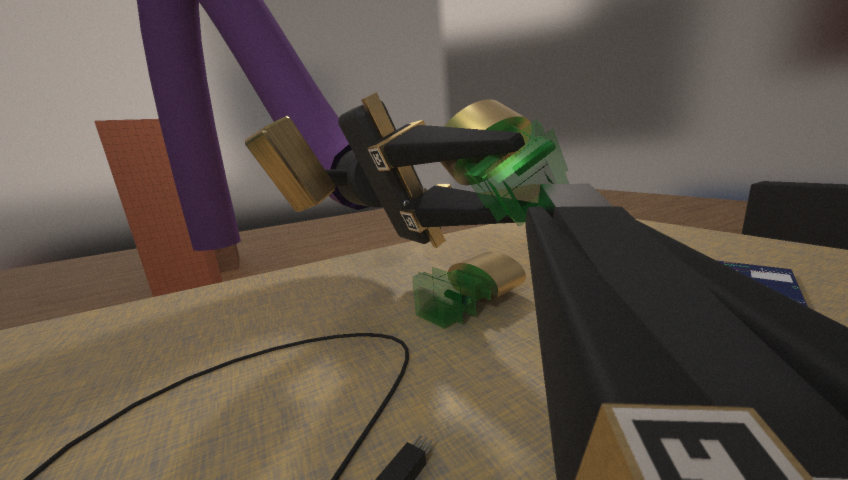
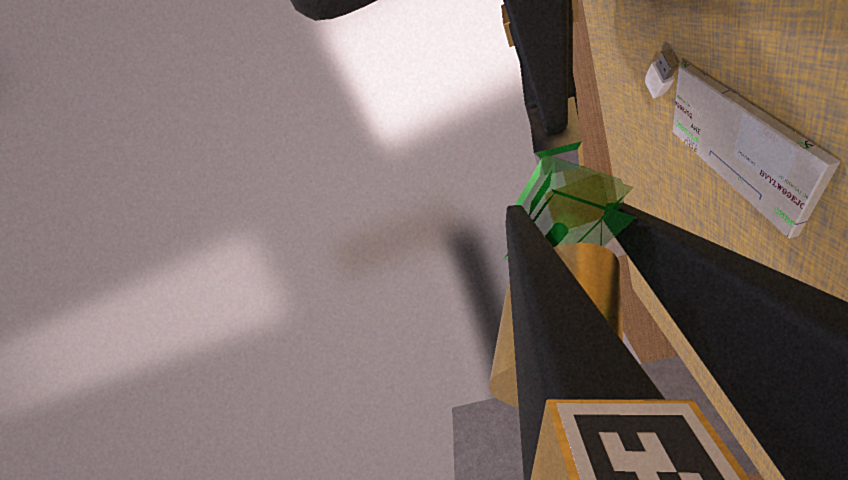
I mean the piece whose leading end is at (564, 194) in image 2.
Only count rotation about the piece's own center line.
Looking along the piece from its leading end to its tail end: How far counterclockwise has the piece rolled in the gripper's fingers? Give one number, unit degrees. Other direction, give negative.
+13
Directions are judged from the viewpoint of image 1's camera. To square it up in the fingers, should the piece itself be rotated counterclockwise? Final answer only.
no
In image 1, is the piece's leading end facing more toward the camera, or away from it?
toward
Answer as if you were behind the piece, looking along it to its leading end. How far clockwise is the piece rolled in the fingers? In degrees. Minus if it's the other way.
+13
